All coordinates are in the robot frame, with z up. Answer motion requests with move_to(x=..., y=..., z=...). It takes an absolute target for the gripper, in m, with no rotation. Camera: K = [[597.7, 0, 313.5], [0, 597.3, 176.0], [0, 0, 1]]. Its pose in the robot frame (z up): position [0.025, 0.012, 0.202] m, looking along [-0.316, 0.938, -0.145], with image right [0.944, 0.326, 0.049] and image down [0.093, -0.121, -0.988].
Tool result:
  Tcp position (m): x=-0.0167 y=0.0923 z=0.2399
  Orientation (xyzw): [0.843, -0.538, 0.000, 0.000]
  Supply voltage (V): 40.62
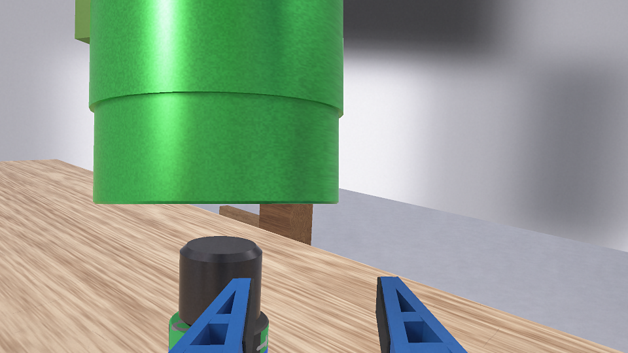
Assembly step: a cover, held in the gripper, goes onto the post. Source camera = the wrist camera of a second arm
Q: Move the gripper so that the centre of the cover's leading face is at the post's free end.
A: move_to(x=-0.0633, y=0.1833, z=0.2069)
